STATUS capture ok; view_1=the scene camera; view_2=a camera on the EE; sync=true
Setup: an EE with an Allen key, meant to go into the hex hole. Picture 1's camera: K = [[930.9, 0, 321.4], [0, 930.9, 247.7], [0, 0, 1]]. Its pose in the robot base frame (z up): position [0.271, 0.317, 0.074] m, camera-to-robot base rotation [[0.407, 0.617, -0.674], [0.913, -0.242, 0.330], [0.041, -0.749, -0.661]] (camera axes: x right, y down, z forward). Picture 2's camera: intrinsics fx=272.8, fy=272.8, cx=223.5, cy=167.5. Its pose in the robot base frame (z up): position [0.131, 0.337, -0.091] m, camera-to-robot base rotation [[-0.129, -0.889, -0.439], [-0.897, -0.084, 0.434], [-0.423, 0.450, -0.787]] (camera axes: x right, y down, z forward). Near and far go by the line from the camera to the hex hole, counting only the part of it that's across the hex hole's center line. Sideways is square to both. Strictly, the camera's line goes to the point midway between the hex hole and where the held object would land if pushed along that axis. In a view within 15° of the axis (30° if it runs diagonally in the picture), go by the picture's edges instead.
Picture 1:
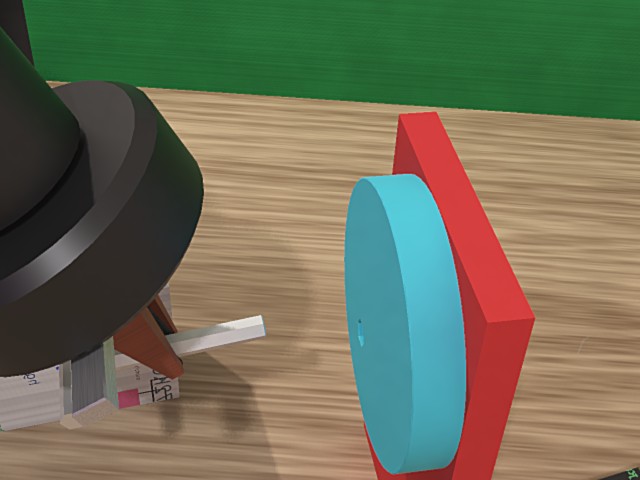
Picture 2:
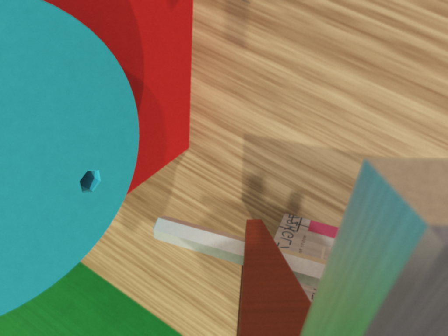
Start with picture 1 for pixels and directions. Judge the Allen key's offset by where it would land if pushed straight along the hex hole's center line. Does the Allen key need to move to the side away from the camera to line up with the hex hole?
No

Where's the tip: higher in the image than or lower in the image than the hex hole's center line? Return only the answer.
Higher

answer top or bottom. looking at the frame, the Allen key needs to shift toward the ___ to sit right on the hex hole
bottom

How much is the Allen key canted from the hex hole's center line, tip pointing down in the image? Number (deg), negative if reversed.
-6

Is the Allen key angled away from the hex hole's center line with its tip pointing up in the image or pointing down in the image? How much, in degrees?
6° up

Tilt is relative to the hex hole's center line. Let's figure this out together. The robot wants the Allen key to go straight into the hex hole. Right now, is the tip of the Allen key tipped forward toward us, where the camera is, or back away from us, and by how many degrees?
Forward toward us, 2 degrees.
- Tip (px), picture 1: [264, 326]
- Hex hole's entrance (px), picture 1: [360, 332]
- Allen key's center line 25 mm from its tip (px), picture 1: [187, 343]
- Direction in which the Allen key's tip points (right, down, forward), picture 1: [0.97, -0.20, 0.12]
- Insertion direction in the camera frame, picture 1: [0.98, -0.08, 0.16]
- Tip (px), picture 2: [158, 226]
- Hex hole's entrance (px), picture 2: [90, 181]
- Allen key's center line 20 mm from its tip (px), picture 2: [217, 243]
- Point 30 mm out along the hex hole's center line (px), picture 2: [161, 210]
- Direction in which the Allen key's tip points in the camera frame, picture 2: [-0.95, -0.20, 0.26]
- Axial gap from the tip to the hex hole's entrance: 30.7 mm
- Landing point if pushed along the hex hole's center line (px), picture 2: [86, 194]
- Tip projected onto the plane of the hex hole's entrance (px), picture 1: [358, 317]

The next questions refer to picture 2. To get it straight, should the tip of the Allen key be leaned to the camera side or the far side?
Lean it 2° to the far side.
